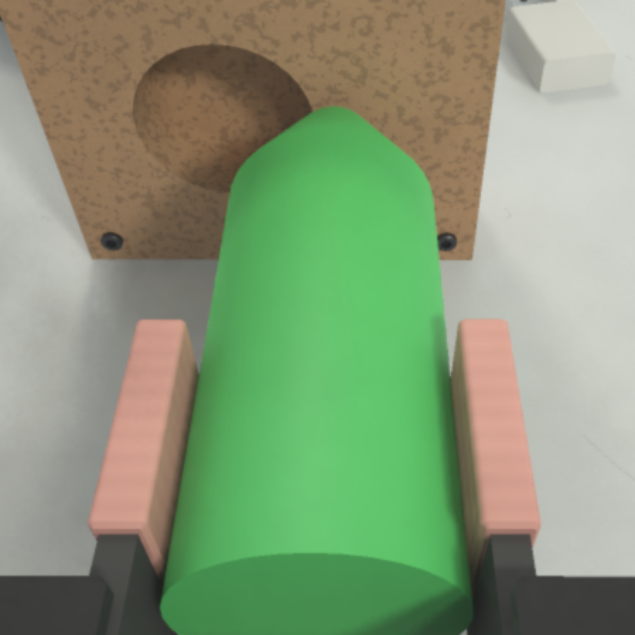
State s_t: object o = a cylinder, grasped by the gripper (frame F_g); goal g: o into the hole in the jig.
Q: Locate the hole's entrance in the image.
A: [224, 124]

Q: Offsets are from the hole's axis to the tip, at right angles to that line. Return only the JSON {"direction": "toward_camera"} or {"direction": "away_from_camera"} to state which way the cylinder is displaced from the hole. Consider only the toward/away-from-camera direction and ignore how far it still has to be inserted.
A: {"direction": "toward_camera"}

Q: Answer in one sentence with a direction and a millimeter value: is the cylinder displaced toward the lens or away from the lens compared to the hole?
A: It is displaced 4.3 mm toward the lens.

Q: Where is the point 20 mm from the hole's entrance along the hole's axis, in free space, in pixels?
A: [206, 205]

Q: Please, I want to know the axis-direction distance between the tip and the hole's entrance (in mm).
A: 3.9 mm

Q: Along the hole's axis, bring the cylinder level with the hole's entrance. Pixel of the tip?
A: [335, 121]

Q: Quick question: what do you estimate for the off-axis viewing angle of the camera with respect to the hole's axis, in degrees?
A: 38°

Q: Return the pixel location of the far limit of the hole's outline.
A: [219, 191]

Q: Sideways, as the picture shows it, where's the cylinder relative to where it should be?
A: Too far right

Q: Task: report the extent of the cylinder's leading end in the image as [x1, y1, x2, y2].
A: [299, 106, 368, 162]

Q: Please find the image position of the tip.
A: [334, 135]

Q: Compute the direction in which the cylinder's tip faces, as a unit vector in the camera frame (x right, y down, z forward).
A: [0.00, -0.73, 0.69]

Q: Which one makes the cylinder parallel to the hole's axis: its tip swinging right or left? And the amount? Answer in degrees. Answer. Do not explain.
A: right, 1°
